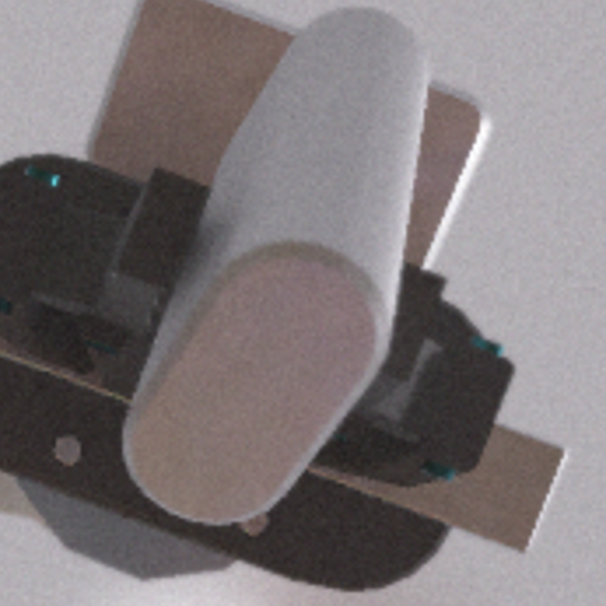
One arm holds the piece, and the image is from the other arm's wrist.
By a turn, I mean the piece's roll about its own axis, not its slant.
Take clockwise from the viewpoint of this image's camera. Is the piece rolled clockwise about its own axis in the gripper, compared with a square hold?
yes
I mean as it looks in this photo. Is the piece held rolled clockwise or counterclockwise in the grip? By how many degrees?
10 degrees clockwise
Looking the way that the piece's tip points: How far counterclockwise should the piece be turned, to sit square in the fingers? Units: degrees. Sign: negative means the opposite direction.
-10
